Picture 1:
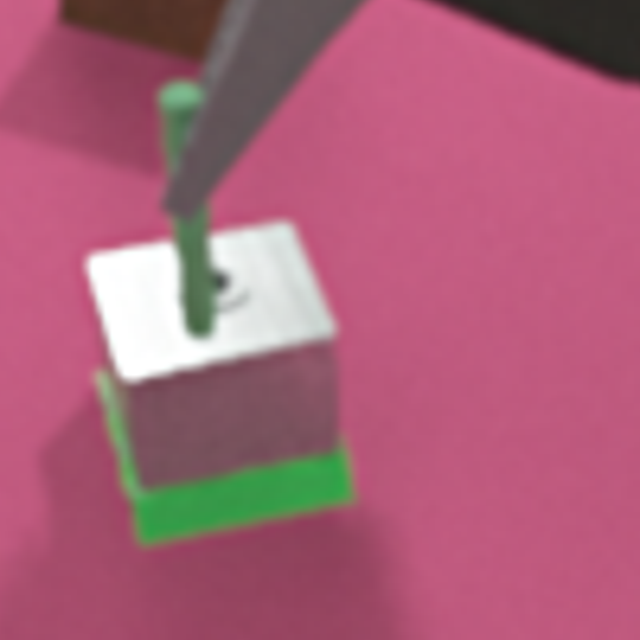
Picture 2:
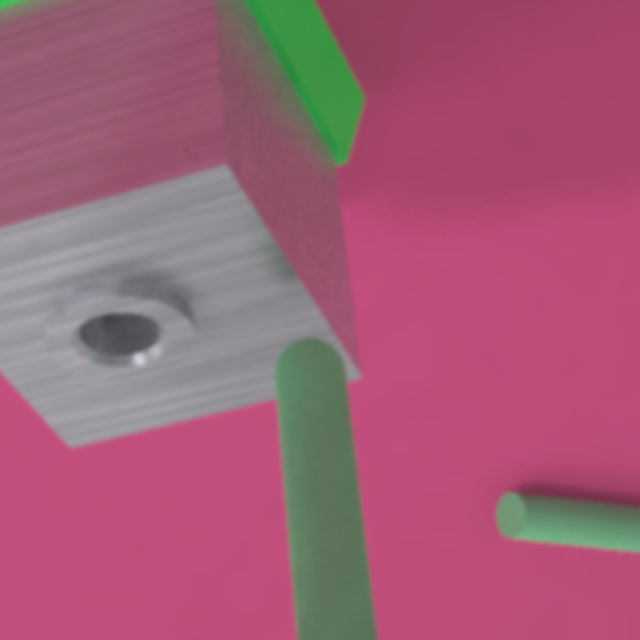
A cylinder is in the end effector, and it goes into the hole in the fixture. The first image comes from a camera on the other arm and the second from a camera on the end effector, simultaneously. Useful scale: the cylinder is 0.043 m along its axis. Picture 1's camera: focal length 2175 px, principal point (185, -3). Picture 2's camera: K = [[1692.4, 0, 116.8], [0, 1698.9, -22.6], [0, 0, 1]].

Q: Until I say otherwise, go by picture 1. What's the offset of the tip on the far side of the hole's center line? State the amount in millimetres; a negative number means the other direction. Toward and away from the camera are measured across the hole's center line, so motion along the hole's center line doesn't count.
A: -15

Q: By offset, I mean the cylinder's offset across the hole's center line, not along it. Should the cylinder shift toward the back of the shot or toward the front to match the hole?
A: Toward the back

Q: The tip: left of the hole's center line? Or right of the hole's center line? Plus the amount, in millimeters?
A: Left, 2 mm

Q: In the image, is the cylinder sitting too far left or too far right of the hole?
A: Left
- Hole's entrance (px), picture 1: (209, 281)
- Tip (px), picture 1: (200, 338)
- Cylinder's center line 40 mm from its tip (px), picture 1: (182, 114)
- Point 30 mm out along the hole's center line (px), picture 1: (196, 120)
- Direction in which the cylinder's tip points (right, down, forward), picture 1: [0.07, 0.85, 0.53]
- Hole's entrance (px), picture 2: (120, 340)
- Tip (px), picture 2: (307, 343)
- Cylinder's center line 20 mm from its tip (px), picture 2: (332, 584)
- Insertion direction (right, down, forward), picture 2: [-0.01, -0.71, 0.71]
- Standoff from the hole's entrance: 2 mm
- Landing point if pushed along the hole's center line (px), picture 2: (305, 326)
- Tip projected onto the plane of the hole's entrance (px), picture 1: (201, 347)
